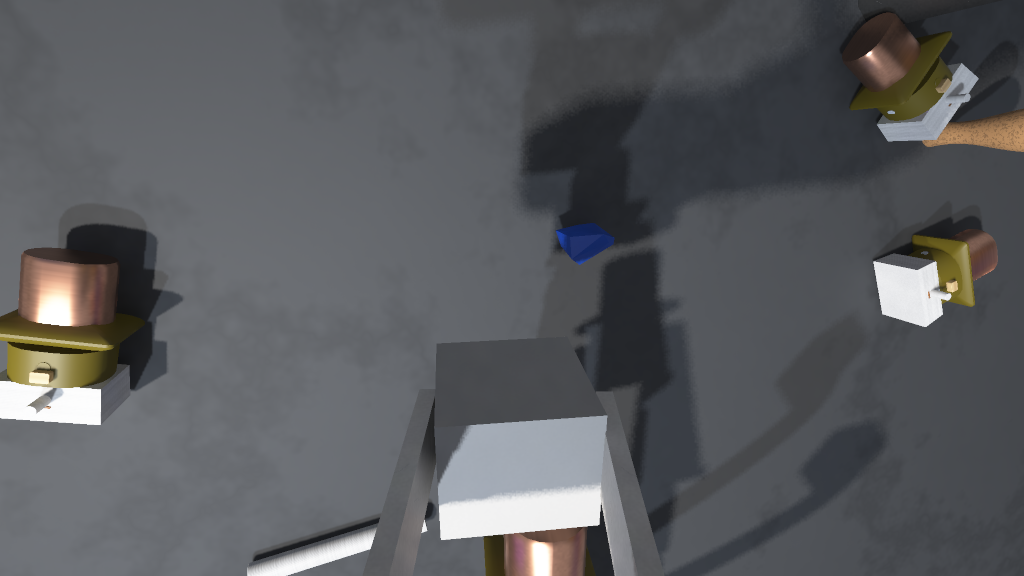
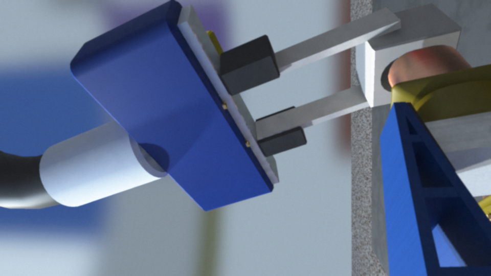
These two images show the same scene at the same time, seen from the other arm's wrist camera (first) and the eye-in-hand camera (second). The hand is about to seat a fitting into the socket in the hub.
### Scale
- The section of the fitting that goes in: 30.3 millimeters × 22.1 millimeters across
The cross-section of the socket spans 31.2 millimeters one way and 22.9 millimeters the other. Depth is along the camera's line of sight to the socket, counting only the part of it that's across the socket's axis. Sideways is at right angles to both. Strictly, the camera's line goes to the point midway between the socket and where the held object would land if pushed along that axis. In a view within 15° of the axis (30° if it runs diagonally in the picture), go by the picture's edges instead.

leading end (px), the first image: [544, 503]

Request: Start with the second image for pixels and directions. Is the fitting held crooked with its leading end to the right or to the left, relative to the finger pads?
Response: right
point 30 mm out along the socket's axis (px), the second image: [439, 108]

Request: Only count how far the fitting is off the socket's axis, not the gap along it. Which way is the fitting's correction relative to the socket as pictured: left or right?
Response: Left

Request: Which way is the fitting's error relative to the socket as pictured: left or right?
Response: Right
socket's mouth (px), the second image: [411, 72]
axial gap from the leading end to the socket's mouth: 9.4 mm

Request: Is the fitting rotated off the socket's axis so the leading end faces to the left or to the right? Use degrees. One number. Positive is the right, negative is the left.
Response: 3

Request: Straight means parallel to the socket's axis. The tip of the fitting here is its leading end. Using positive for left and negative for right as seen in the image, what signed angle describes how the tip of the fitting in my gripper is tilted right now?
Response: -3°

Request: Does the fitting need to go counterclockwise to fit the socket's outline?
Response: No
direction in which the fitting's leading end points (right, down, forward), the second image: [0.04, -0.71, 0.70]

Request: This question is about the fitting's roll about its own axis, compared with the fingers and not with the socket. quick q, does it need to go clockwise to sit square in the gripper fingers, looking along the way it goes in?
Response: yes

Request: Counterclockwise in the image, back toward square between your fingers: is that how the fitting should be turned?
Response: No
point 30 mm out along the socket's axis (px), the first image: [511, 562]

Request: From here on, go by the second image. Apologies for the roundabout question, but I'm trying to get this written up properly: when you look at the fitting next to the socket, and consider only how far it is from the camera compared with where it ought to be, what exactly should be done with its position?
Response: Move it farther from the camera

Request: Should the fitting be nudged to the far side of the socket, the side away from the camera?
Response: Yes
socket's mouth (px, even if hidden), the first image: [511, 478]
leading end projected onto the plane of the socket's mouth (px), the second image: [413, 57]
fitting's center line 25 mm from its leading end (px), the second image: [443, 100]
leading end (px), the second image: [421, 67]
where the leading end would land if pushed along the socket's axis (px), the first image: [545, 476]

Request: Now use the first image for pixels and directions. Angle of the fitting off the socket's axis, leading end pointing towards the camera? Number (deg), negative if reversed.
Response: -3
